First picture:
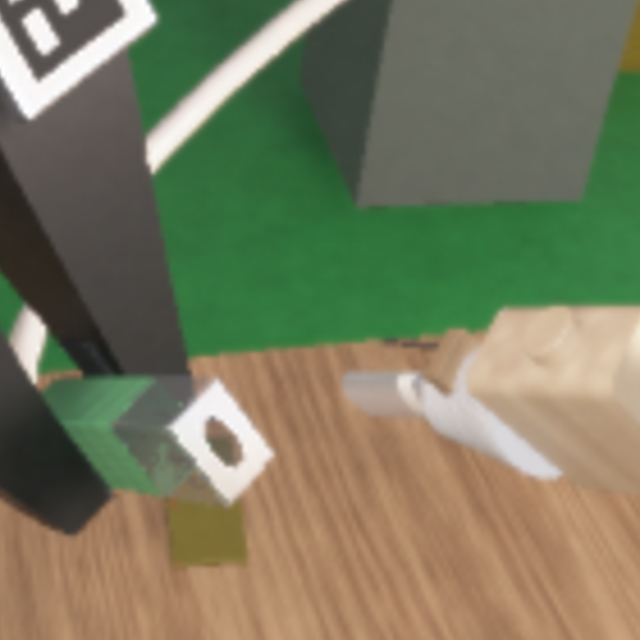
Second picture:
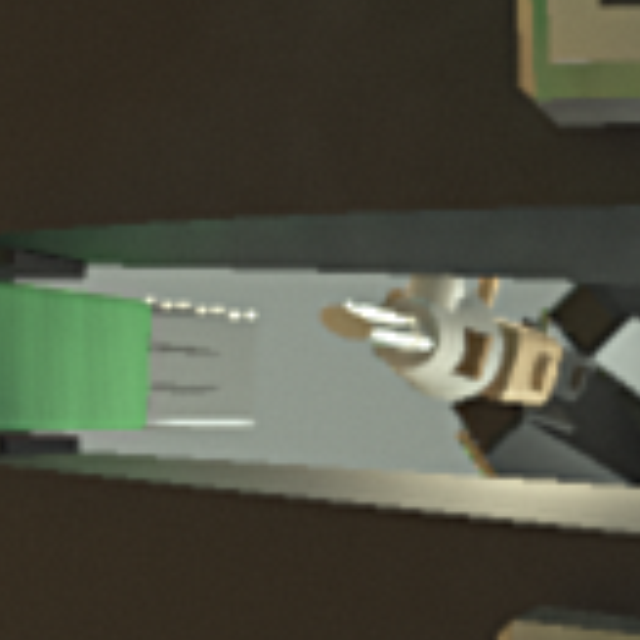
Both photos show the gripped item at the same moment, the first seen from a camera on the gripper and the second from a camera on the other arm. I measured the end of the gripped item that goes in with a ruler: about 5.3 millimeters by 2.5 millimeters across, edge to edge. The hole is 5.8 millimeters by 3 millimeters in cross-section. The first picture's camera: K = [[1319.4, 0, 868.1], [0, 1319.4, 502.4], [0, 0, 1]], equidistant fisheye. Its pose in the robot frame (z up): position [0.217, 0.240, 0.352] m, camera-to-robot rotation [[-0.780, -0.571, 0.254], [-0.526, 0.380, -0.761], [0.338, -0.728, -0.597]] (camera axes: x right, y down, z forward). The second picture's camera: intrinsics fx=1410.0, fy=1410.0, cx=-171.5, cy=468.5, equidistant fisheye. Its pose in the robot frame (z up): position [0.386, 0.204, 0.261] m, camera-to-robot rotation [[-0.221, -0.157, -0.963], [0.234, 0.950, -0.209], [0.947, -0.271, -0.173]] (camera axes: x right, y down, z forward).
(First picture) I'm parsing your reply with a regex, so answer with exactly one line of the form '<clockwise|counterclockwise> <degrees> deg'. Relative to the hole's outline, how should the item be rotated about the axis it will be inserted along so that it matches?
clockwise 15 deg

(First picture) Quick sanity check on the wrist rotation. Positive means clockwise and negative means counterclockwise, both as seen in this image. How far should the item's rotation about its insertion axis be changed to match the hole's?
15°

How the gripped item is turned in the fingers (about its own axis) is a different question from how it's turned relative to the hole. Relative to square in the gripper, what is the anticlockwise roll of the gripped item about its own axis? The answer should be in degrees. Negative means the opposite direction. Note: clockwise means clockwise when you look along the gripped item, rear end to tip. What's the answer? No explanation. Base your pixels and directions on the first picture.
-31

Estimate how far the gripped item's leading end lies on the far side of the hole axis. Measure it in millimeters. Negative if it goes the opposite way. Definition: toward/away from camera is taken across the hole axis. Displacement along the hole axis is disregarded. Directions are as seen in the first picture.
2

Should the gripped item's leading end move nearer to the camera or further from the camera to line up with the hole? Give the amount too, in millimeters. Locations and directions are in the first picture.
2 mm nearer

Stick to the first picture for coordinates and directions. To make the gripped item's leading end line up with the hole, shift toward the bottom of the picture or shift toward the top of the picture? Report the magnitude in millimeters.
5 mm down

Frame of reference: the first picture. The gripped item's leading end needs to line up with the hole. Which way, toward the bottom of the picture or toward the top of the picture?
down
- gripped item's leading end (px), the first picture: [363, 394]
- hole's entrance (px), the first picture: [223, 442]
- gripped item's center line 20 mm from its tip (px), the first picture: [522, 400]
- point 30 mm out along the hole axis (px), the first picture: [413, 457]
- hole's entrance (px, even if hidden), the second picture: [192, 370]
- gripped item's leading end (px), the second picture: [346, 322]
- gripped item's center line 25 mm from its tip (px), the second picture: [454, 344]
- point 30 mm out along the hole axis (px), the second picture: [369, 384]
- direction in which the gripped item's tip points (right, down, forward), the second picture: [-0.71, 0.01, -0.70]
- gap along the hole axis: 20 mm
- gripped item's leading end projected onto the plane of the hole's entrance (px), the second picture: [221, 301]
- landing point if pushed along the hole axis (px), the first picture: [242, 392]
